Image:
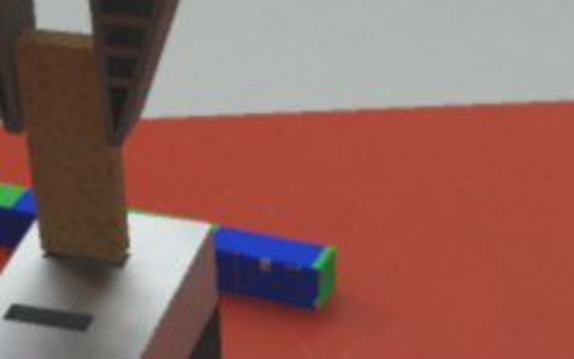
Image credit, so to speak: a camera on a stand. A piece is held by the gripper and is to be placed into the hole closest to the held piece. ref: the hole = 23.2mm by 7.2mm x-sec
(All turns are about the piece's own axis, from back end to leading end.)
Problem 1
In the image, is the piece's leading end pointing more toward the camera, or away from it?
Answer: away
